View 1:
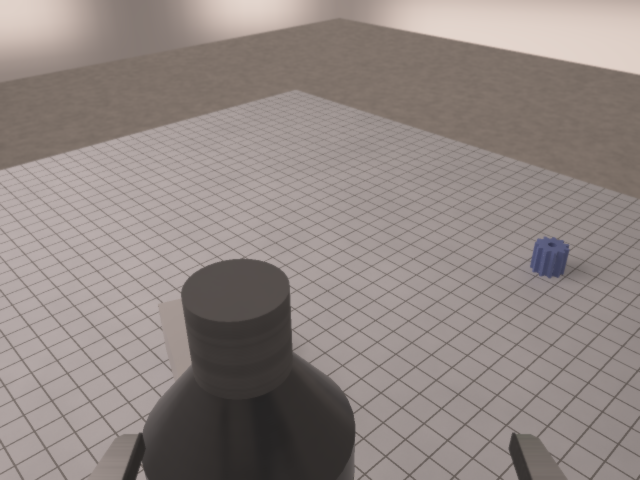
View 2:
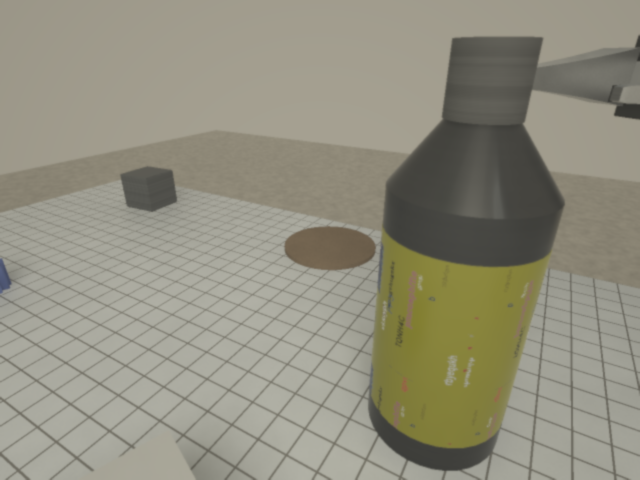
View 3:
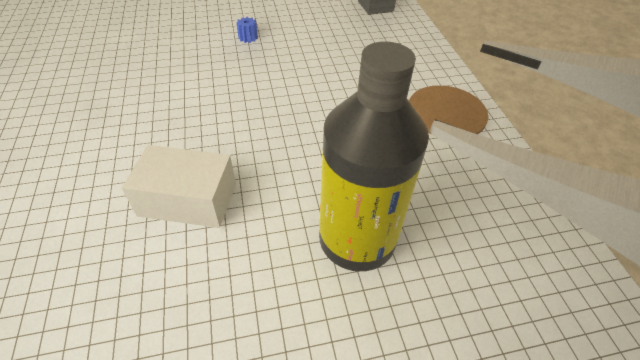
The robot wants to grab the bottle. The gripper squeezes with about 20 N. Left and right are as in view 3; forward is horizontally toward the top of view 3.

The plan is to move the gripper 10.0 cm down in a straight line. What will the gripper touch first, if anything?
Nothing
